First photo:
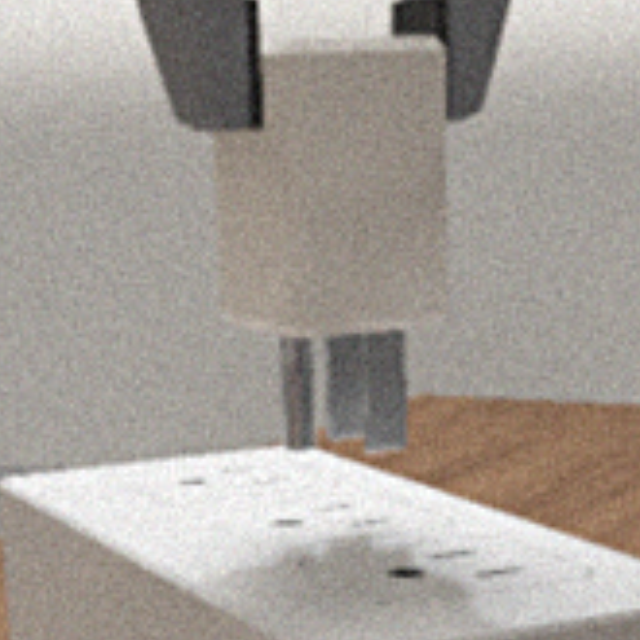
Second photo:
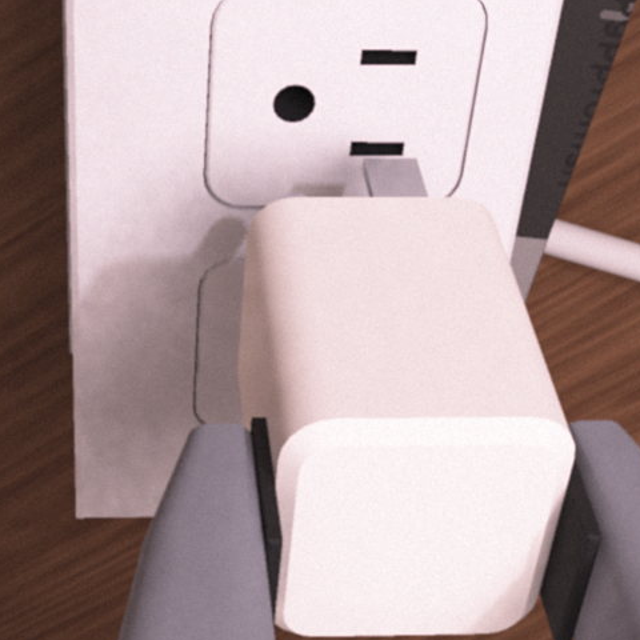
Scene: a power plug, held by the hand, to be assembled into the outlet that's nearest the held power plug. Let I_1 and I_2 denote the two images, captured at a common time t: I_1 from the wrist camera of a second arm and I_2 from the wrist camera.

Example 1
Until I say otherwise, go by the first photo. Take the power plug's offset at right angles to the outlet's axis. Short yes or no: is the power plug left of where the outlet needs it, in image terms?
No
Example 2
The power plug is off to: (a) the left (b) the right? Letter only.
b
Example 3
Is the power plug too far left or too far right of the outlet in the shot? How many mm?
Right, 2.2 mm
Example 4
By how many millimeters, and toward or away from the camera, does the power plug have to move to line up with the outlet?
6.9 mm away from the camera.
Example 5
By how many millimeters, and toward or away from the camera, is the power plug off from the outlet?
6.9 mm toward the camera.
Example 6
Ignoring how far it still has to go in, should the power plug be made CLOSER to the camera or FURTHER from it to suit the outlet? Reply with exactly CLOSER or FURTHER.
FURTHER
